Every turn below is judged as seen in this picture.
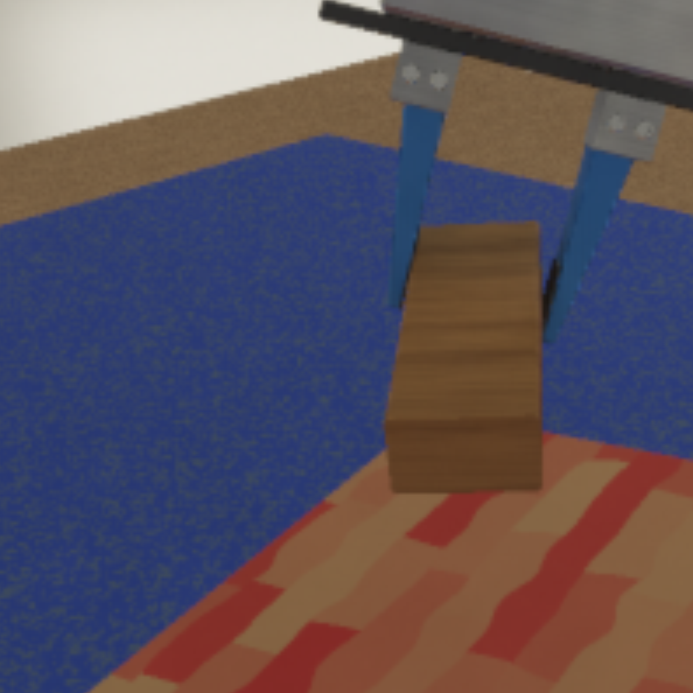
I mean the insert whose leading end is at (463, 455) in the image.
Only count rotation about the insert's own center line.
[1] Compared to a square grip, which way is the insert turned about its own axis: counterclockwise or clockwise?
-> counterclockwise
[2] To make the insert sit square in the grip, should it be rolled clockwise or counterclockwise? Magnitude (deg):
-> clockwise, 17.5 deg
